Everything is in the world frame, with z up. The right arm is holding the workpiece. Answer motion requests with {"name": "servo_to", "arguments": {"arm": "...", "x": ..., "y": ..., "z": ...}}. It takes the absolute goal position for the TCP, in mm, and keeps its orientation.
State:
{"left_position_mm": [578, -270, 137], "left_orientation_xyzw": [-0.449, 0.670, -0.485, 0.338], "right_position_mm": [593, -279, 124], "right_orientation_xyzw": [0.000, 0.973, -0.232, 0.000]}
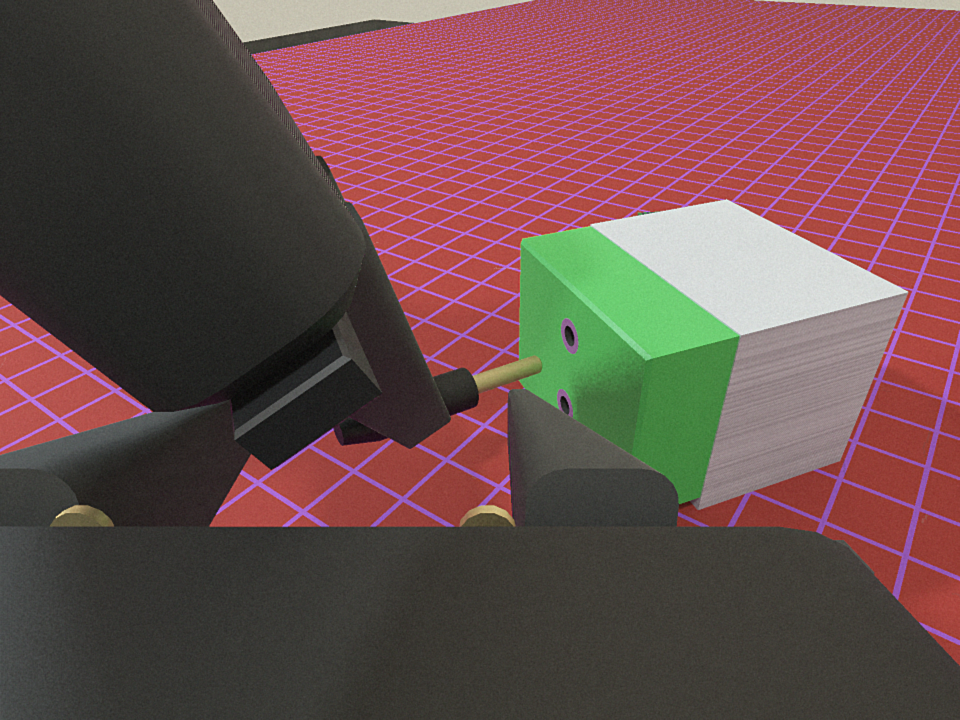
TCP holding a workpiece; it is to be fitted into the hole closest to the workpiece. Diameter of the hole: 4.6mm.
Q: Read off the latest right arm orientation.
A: [0.000, 0.973, -0.232, 0.000]
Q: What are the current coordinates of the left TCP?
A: [578, -270, 137]
